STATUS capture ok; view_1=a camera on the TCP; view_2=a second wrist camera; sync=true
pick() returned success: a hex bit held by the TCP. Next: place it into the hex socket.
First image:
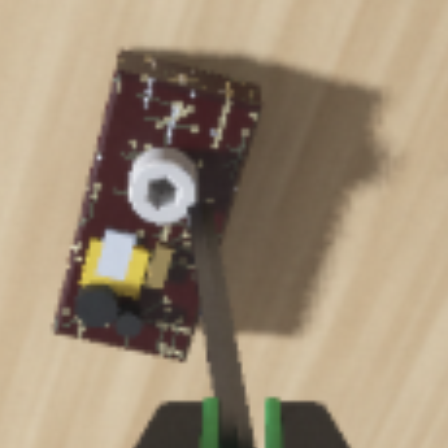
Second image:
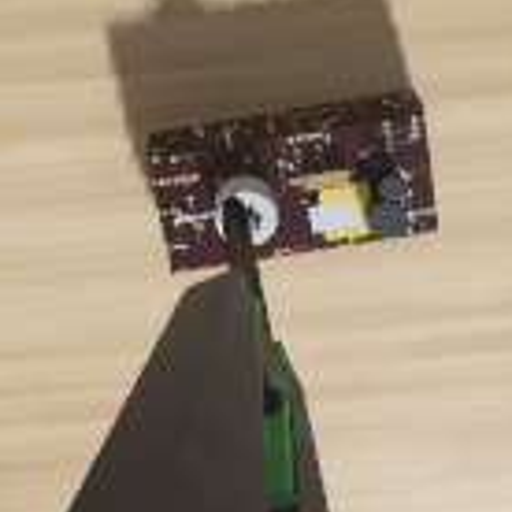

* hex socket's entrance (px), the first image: x=163, y=193
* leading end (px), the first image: x=199, y=212
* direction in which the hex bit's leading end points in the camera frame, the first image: [-0.11, -0.52, 0.85]
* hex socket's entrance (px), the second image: x=246, y=218
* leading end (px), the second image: x=232, y=207
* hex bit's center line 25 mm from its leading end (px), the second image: x=241, y=257
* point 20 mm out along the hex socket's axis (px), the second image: x=248, y=268
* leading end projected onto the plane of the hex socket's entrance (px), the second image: x=232, y=191
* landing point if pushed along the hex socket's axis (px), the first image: x=199, y=193
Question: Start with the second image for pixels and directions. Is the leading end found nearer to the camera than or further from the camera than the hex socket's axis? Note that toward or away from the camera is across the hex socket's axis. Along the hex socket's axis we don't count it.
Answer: nearer
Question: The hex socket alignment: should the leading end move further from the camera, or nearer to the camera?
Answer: further
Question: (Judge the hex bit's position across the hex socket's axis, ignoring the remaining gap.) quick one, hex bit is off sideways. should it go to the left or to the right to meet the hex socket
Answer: to the right
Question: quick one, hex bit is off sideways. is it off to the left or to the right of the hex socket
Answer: to the left
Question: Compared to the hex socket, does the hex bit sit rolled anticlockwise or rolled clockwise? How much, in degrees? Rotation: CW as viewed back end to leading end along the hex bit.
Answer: Hard to tell from this view: probably between 5° anticlockwise and 39° anticlockwise. A closer look or another angle would help.
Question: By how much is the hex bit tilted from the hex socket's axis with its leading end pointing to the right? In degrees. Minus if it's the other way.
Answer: -2
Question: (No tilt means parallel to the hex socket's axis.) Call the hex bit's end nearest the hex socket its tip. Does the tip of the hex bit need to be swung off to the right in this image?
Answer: Yes.
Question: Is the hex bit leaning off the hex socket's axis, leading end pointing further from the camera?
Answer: yes
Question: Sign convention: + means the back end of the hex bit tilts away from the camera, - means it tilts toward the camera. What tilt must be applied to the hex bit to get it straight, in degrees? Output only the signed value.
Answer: +5
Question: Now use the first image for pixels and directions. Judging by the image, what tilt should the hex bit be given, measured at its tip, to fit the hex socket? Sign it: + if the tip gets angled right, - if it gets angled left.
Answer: 4°
